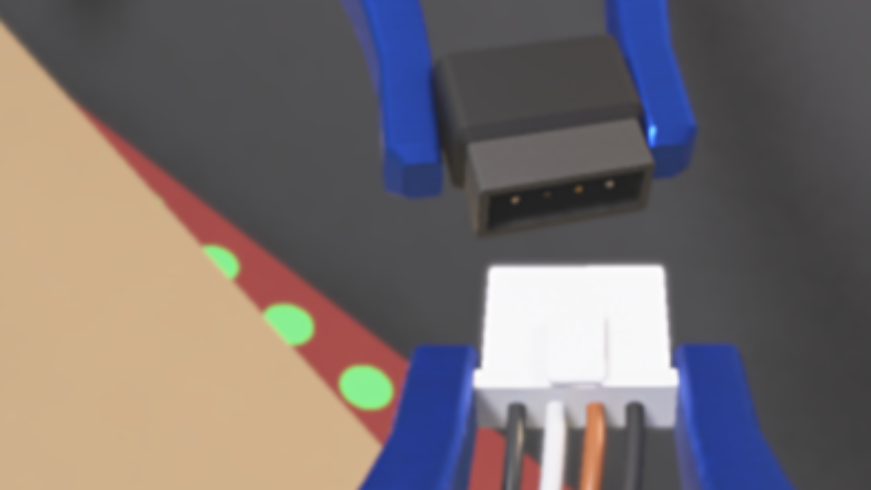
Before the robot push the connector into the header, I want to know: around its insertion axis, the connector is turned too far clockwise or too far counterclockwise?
Too far counterclockwise
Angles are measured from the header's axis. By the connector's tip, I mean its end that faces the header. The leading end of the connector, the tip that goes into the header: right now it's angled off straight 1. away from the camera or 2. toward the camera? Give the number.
1
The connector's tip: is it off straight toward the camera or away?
Away, by 11°.
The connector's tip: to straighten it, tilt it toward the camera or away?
Toward, by 11°.
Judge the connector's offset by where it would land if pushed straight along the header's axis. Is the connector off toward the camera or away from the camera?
toward the camera
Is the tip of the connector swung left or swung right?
It's swung right.
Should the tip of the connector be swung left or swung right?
It should be swung left.
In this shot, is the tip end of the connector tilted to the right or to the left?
It's tilted to the right.
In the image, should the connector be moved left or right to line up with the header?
Right
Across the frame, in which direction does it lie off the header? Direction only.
left
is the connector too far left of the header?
yes
